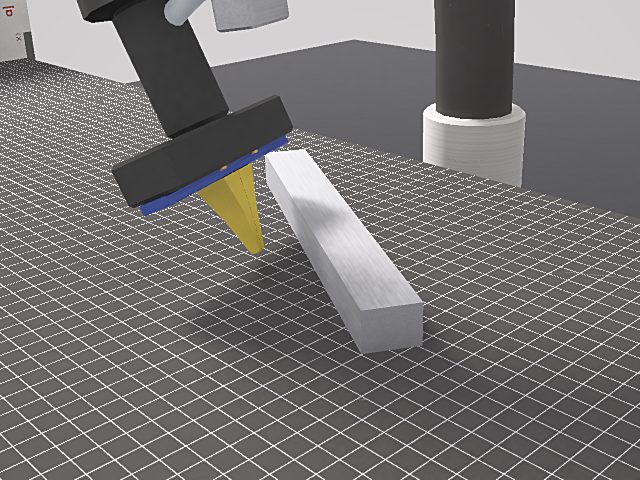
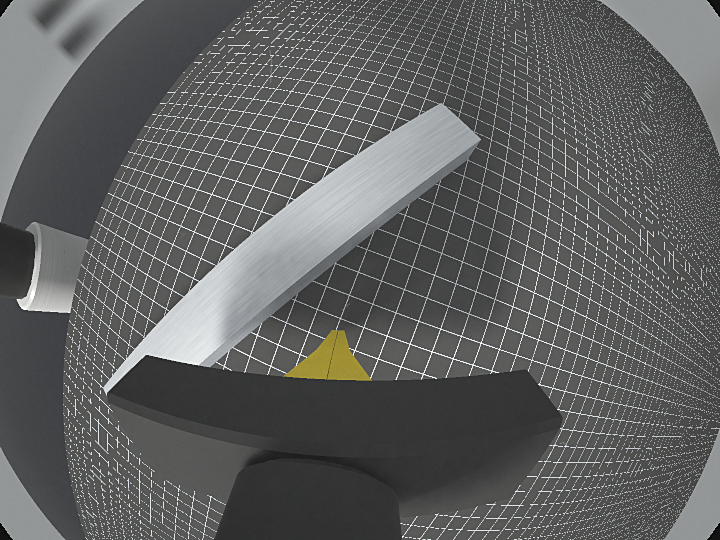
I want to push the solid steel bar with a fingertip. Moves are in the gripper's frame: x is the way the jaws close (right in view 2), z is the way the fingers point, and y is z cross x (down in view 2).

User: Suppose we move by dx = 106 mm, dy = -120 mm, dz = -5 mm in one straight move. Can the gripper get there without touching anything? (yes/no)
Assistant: yes

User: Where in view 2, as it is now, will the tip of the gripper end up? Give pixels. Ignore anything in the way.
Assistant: [561, 104]

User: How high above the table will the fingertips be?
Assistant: 62 mm

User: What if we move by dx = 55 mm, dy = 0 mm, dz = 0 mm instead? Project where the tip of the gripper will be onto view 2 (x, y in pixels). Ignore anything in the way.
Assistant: [448, 334]

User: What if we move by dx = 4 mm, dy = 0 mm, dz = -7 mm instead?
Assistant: [345, 343]
